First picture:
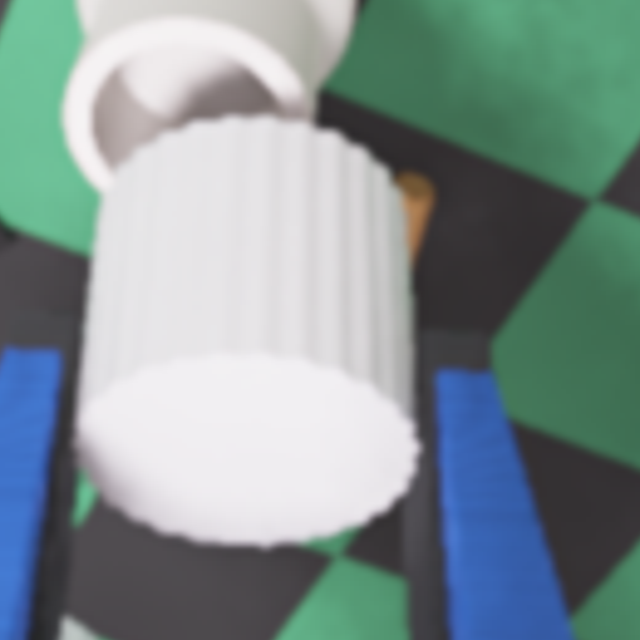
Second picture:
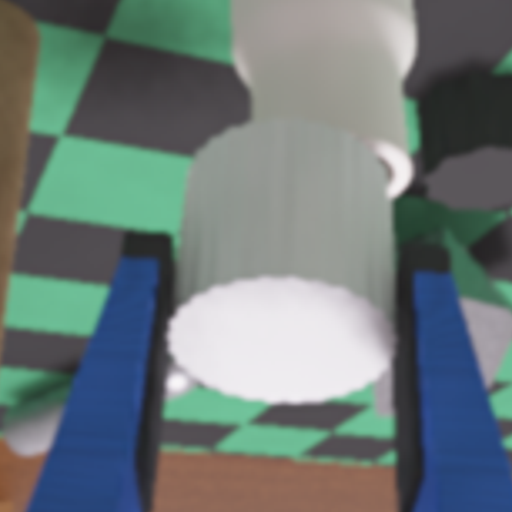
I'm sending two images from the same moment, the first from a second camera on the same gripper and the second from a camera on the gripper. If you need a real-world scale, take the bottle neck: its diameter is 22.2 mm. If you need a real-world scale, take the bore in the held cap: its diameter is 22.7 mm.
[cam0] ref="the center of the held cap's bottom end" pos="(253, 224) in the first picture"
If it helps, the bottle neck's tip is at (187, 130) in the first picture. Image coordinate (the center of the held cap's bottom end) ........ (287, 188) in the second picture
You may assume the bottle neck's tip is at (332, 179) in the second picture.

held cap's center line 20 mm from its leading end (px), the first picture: (246, 411)
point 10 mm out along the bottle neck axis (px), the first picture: (173, 196)
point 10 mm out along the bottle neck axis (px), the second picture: (336, 243)
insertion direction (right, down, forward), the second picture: [-0.03, -0.86, 0.51]
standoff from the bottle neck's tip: 4.8 mm
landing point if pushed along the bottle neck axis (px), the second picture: (286, 157)
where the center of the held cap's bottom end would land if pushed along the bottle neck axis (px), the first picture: (257, 193)

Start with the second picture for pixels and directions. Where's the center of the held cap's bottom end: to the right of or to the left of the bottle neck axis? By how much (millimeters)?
left, 6.1 mm

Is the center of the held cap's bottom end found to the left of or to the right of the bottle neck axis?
left

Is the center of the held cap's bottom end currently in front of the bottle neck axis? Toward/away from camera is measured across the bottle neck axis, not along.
yes

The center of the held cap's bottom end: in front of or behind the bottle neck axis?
in front

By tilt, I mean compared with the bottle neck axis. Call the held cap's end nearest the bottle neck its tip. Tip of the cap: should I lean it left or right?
Left.

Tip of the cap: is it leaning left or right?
Right.

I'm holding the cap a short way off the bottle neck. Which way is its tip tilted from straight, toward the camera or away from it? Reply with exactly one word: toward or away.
away

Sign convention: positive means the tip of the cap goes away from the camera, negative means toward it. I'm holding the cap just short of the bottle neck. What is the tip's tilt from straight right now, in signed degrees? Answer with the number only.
12

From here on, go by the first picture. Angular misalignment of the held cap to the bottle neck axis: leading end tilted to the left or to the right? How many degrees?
left, 5 degrees
